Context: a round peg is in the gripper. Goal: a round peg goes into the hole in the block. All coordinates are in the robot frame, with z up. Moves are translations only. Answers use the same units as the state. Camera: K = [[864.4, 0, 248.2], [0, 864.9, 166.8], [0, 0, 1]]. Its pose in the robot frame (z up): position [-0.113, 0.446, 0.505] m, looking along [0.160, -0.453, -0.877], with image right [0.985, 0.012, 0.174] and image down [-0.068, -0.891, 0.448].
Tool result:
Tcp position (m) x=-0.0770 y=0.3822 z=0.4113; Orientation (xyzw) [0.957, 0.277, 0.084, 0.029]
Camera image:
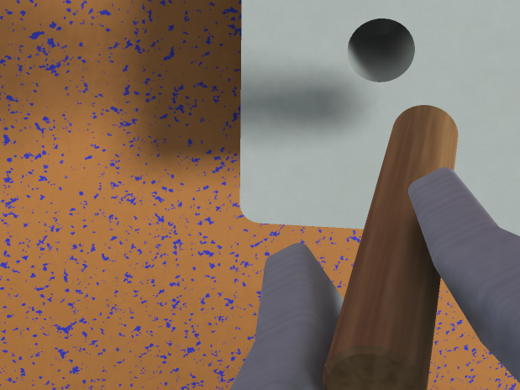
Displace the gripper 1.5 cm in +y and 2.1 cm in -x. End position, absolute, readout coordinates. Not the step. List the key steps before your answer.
Now at x=-0.0770 y=0.3822 z=0.4113
Move by x=-0.0210 y=0.0150 z=0.0000
x: -0.0770 - 0.0210 = -0.0980
y: 0.3822 + 0.0150 = 0.3972
z: 0.4113 + 0.0000 = 0.4113
Answer: x=-0.0980 y=0.3972 z=0.4113

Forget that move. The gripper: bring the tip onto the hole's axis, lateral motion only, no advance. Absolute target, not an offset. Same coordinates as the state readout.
x=-0.0845 y=0.3923 z=0.4093
